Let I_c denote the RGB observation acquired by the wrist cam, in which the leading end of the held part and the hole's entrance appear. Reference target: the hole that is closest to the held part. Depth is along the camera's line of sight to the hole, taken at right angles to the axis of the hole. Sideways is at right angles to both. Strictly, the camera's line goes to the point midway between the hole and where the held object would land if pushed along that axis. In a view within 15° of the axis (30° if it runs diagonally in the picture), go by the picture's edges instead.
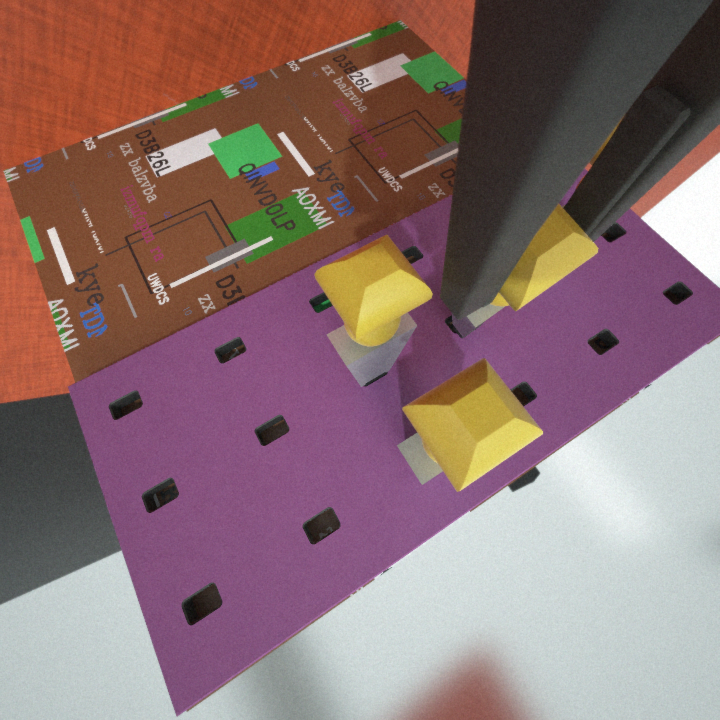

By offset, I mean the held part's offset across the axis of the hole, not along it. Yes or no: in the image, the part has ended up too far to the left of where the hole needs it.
No

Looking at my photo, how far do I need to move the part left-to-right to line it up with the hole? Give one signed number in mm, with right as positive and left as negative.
-2.6 mm

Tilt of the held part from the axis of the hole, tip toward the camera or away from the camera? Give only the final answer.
away

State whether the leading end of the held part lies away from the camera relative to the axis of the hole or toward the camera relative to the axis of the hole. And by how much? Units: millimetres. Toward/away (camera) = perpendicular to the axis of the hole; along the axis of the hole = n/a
1.4 mm toward

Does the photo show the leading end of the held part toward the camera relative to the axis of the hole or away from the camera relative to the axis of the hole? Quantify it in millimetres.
1.4 mm toward

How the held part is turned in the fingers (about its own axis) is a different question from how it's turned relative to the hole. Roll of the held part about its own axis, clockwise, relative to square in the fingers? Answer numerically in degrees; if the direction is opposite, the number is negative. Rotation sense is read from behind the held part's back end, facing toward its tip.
-4

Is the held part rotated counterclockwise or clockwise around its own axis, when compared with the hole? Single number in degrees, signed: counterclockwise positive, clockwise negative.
+3

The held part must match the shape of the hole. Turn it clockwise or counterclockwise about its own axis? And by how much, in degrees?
3° clockwise

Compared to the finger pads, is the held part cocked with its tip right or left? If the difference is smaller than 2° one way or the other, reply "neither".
right

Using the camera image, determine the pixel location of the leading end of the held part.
[466, 326]

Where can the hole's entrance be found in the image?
[460, 320]

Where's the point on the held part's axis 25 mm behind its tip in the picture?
[486, 300]

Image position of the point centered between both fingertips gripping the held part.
[517, 271]

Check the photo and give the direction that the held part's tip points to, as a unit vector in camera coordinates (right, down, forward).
[0.08, 0.14, 0.99]

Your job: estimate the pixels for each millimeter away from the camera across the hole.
2.8

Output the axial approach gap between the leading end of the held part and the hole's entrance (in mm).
1.1

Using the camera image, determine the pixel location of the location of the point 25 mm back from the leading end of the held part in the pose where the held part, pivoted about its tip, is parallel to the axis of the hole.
[492, 279]

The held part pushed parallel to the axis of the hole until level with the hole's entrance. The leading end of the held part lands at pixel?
[465, 327]
